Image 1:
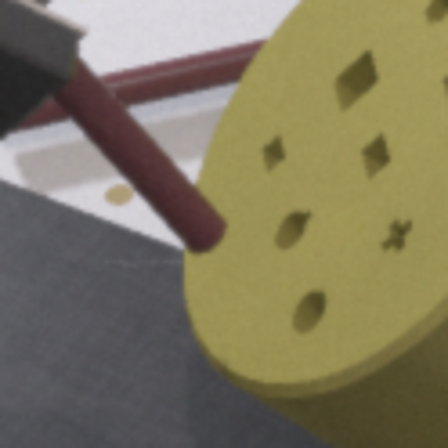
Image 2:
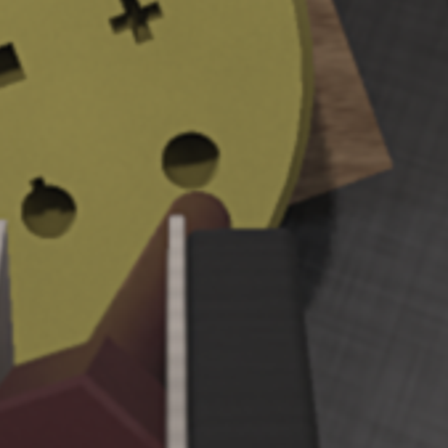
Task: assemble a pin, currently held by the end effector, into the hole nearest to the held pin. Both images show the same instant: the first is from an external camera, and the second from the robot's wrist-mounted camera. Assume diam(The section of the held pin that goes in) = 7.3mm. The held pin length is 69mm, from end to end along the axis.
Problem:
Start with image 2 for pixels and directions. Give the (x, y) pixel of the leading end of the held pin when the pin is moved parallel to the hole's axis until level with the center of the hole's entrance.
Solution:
[197, 141]

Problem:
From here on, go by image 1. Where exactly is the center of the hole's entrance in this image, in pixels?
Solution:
[309, 311]

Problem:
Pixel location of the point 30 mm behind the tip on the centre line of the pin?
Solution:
[99, 115]

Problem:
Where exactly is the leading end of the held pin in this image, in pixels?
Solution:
[210, 239]

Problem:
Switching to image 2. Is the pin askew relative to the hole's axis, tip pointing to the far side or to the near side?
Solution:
Far side

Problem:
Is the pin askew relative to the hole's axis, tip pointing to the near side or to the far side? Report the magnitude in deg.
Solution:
Far side, 9.2 degrees

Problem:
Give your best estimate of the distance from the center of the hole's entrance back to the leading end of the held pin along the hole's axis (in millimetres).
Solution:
24.7 mm

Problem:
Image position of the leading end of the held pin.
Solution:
[199, 222]

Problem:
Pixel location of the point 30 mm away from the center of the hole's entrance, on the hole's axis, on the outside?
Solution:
[192, 265]

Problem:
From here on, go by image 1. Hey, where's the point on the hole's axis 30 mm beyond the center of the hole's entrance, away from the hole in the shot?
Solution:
[175, 224]

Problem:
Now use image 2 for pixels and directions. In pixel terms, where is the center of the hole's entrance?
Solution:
[191, 160]

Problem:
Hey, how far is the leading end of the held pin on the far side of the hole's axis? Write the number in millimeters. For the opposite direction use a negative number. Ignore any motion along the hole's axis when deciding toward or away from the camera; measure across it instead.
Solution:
-2.5

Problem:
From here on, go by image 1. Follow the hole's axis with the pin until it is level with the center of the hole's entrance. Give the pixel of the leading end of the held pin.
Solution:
[320, 310]

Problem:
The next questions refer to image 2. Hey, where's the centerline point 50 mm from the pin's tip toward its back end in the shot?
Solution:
[116, 382]
